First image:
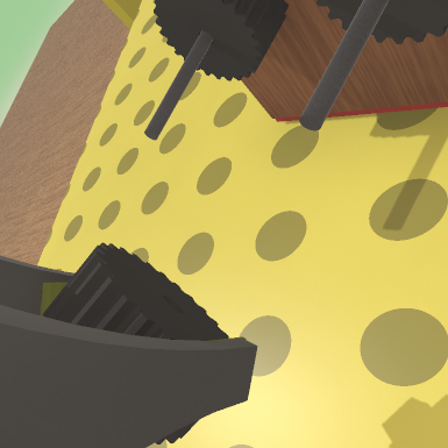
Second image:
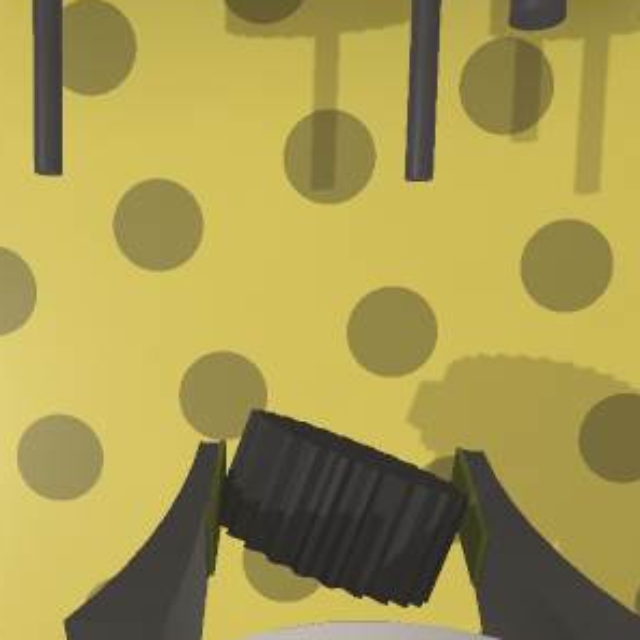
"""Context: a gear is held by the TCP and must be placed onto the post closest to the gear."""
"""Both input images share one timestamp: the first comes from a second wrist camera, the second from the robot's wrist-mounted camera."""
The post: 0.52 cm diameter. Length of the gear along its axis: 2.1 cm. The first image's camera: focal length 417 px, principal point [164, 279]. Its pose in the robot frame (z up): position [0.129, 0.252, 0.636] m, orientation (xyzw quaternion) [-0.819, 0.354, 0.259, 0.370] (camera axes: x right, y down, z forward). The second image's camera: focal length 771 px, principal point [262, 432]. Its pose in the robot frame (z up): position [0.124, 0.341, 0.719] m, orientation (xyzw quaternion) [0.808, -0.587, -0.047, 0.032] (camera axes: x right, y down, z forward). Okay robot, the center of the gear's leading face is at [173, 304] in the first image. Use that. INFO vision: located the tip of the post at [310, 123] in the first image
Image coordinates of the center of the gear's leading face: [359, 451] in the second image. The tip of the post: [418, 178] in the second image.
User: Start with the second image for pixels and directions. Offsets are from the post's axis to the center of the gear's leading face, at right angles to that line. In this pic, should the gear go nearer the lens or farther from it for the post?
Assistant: Farther

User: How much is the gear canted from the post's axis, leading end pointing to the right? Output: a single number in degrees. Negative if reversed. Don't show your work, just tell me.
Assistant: +19

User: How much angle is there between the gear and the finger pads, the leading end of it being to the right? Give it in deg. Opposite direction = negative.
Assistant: +19
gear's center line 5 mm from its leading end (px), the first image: [159, 320]
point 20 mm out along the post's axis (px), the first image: [268, 200]
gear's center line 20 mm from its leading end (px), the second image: [320, 549]
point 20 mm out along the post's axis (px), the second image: [414, 290]
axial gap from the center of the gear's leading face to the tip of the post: 49.8 mm
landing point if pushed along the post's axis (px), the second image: [370, 175]
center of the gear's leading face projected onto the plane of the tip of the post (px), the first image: [273, 119]

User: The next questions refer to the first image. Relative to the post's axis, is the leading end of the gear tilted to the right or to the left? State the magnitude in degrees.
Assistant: right, 13°
